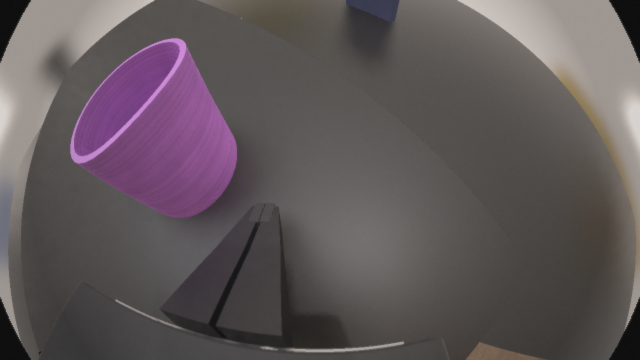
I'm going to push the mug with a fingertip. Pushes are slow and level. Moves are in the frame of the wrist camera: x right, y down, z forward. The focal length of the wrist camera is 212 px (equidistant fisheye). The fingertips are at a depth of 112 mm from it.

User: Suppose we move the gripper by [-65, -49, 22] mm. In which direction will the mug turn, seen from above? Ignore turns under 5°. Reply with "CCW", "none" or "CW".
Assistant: CCW
